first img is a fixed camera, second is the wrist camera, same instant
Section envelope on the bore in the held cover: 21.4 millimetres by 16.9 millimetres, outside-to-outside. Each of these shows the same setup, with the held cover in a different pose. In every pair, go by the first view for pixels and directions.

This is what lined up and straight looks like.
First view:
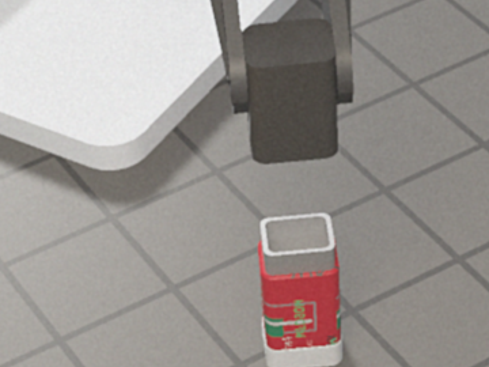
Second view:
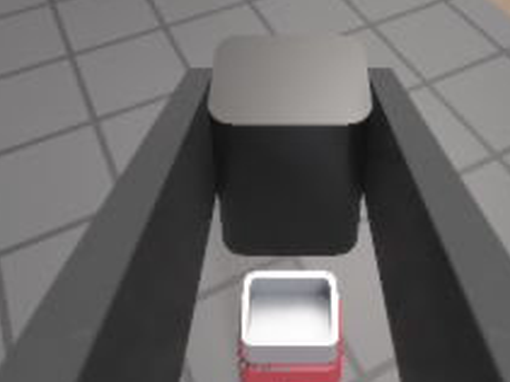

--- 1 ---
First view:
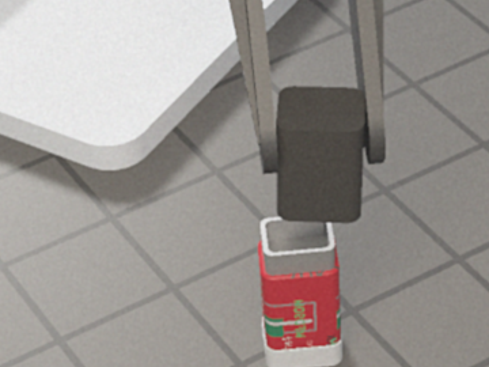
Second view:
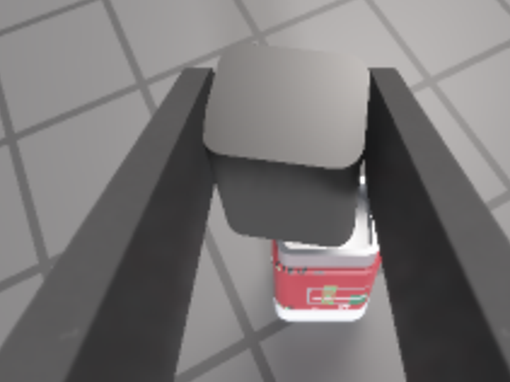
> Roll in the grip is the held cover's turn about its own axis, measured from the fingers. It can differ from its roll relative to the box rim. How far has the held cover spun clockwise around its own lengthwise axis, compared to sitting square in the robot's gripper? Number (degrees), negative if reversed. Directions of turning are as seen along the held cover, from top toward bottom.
8.5

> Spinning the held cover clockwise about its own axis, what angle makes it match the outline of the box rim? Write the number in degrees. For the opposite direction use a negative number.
-8.5

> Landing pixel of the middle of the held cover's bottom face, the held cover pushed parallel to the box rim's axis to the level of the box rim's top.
(320, 231)

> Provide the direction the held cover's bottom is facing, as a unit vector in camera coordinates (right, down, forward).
[0.04, 0.73, 0.68]

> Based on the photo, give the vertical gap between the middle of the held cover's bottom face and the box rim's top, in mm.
12.4 mm

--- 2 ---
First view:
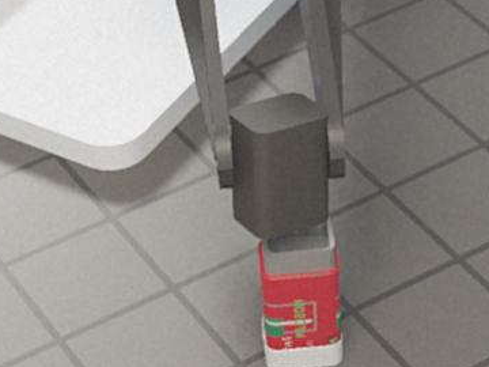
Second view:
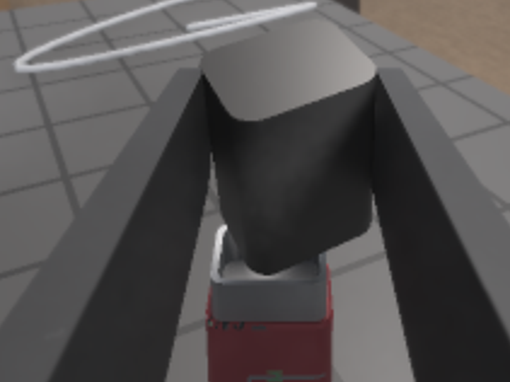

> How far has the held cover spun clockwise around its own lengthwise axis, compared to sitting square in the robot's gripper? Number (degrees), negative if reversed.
-25.8

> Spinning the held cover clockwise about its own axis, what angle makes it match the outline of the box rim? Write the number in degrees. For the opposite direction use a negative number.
25.6

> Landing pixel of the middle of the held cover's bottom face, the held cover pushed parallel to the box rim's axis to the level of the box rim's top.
(281, 237)

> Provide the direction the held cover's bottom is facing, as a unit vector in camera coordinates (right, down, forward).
[0.04, 0.87, 0.49]

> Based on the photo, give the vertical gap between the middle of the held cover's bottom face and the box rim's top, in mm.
7.6 mm
